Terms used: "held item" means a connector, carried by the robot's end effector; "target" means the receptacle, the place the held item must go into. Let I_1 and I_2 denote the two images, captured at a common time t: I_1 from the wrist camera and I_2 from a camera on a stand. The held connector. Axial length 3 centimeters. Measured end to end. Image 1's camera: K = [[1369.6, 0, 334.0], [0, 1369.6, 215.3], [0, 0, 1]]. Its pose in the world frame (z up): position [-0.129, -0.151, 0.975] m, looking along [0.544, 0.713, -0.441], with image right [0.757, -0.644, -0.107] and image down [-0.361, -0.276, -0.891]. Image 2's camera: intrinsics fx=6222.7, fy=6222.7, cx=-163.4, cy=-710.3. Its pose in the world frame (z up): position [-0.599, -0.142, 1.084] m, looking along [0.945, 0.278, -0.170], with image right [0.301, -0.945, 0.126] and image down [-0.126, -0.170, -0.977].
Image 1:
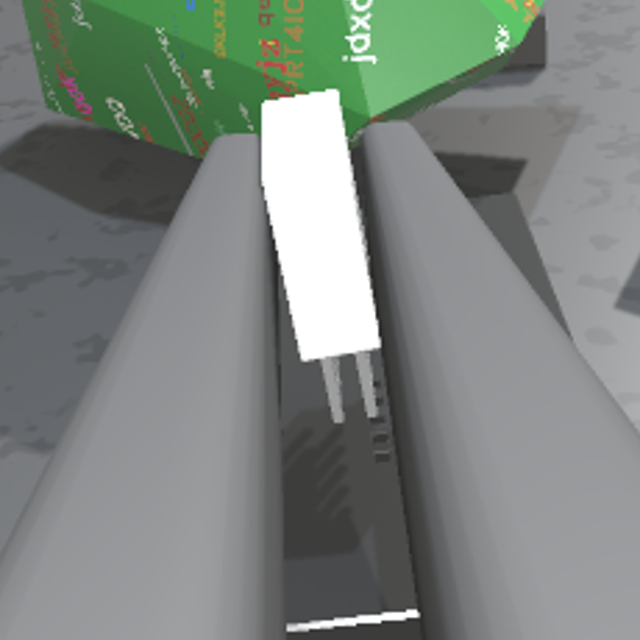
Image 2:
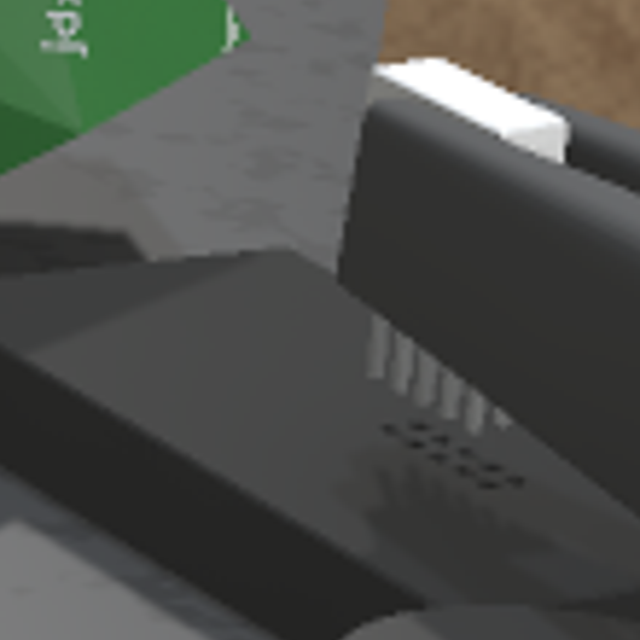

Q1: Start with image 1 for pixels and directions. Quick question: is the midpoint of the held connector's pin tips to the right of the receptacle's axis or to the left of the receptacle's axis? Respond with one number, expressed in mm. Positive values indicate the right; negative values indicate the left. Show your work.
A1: Tip at [351, 379], receptacle at [393, 416]
Gap along the axis ≈ 6.3 mm
Pushed straight in, it lands at [357, 427]
Its miss has a component of 36.5 px to the left
Scale that way ≈ 9.07 px/mm
Offset = 36.5 / 9.07 = 4.0 mm
Answer: -4.0
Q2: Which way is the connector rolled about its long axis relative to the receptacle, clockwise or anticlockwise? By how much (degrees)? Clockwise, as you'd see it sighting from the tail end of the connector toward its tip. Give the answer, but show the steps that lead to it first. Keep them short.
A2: Across its tip, its midline runs from [331, 383] to [372, 376]
Matched to the receptacle, that would run from [331, 383] to [372, 376]
So it's rolled about 0°
Answer: 0°
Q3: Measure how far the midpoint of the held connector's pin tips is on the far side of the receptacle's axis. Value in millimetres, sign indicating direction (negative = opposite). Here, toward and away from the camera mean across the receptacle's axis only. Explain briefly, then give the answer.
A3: Image 1: tip at [351, 379], receptacle at [393, 416]
Image 2: tip at [438, 400], receptacle at [452, 455]
Let g be the gap along the axis, d the offset away from image 1's camera, and s the offset to the right in image 1
s ≈ -4.0 mm
In image 1 it looks 4.4 mm out along the axis: 0.82 g + 0.57 d + 0.01 s = 4.4
In image 2 it looks -2.0 mm across the axis (right is positive): -0.68 d + 0.73 s = -2.0
Solving: g = 6.4 mm, d = -1.4 mm
Answer: -1.4
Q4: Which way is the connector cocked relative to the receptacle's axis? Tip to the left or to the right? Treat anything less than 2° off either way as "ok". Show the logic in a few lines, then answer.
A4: Tip at [351, 379]
20 mm back along its center line: [318, 216]
If it were straight, that would be at [331, 214]
The difference has a component of 13.0 px to the left
At about 9.86 px/mm, that's 13.0 / 9.86 = 1.3 mm
Its tail end leans asin(1.3 / 20) = 4° that way, so its tip points to the right
Answer: Right
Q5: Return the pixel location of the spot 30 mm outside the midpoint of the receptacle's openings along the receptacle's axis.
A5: [366, 171]
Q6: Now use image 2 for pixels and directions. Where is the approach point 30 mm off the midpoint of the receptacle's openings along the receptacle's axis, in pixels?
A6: [498, 146]
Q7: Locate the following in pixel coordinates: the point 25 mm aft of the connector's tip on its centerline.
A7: [463, 143]
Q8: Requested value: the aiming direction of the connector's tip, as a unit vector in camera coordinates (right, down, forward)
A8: [-0.07, 0.98, 0.21]
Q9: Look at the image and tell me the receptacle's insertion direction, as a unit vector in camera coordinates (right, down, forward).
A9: [-0.13, 0.98, 0.17]
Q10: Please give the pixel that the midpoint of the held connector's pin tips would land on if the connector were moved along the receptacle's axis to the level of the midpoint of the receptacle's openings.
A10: [428, 464]
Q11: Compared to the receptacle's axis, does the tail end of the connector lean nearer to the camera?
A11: Yes
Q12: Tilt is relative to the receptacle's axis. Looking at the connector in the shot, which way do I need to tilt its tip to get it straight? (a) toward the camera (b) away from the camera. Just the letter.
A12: a
